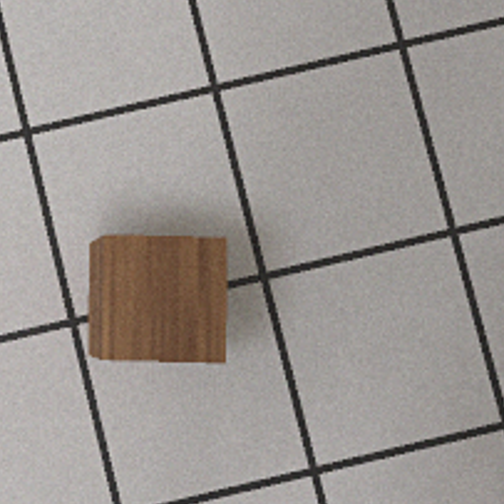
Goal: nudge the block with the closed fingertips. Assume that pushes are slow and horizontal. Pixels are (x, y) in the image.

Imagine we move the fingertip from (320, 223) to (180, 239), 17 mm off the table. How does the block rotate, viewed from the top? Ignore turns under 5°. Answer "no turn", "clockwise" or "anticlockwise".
anticlockwise
